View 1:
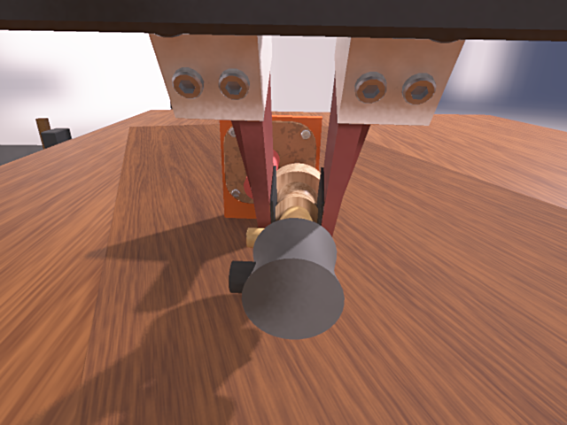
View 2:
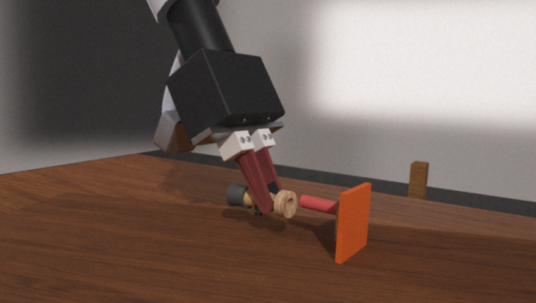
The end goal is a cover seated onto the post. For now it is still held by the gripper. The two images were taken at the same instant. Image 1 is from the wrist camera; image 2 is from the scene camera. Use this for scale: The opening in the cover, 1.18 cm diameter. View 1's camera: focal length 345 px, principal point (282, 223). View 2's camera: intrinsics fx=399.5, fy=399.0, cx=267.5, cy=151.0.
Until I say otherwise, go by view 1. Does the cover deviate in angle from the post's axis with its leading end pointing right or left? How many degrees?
1 degree left
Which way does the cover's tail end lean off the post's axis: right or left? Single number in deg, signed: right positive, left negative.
1
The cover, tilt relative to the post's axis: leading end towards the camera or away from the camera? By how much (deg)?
2 degrees towards
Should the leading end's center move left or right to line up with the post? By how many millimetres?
14.8 mm left
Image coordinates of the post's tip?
(257, 186)
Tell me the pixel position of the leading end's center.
(297, 192)
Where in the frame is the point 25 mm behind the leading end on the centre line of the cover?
(295, 223)
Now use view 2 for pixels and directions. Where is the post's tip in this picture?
(302, 201)
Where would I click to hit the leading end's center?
(290, 204)
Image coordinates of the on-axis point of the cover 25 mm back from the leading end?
(265, 200)
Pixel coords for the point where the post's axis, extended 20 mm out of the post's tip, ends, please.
(283, 196)
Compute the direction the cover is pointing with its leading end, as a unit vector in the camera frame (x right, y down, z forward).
[0.81, 0.08, -0.58]
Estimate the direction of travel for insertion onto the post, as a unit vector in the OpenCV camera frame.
[0.81, 0.12, -0.57]
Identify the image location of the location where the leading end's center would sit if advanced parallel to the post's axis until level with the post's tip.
(293, 205)
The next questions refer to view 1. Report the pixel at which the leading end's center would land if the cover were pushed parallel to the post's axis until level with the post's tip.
(297, 190)
